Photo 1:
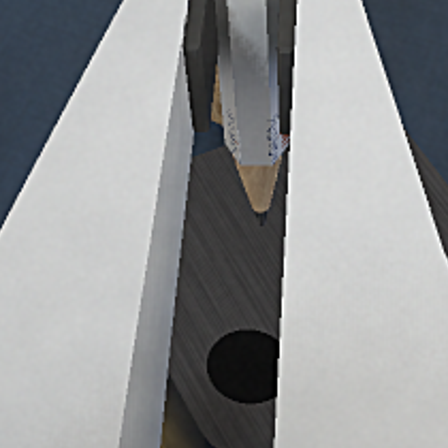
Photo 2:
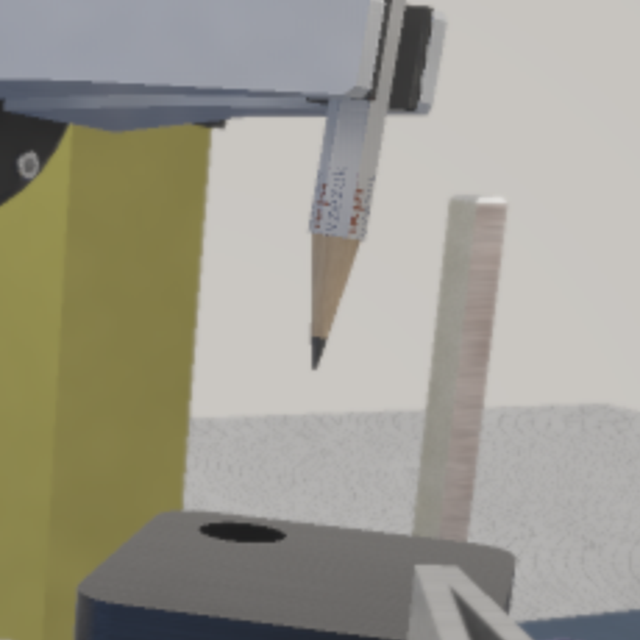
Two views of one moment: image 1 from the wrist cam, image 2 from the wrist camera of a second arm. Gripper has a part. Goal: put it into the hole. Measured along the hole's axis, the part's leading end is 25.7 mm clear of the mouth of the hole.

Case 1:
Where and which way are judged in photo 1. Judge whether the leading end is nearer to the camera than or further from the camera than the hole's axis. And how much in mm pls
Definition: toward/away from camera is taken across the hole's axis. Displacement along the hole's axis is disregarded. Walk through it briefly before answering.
Photo 1: leading end at [261, 223], hole at [249, 366]
Photo 2: leading end at [313, 370], hole at [242, 532]
Let g be the gap along the axis, d the offset away from photo 1's camera, and s the offset to the right in photo 1
s ≈ -1.4 mm
In photo 1 it looks 20.2 mm out along the axis: 0.43 g + 0.9 d + 0.01 s = 20.2
In photo 2 it looks 23.7 mm out along the axis: 0.97 g - 0.16 d - 0.16 s = 23.7
Solving: g = 25.9 mm, d = 10.1 mm
Answer: Further, 10.1 mm

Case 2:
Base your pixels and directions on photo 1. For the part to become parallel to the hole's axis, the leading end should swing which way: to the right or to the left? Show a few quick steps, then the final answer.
Leading end at [261, 223]
30 mm back along its center line: [253, 85]
If it were straight, that would be at [281, 87]
The difference has a component of 28.0 px to the left
At about 8.41 px/mm, that's 28.0 / 8.41 = 3.3 mm
Its top leans asin(3.3 / 30) = 6° that way, so its leading end points to the right
Answer: Left

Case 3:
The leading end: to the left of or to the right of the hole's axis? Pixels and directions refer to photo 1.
Left
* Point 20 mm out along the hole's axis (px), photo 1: [259, 305]
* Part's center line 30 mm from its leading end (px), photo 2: [350, 154]
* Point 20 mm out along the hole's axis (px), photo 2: [254, 398]
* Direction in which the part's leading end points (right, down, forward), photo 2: [-0.15, 0.97, 0.20]
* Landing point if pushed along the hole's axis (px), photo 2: [297, 546]
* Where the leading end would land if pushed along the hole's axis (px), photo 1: [249, 309]

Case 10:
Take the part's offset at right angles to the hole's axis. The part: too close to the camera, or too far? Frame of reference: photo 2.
Too close

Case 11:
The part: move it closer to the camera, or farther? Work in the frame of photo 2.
Farther
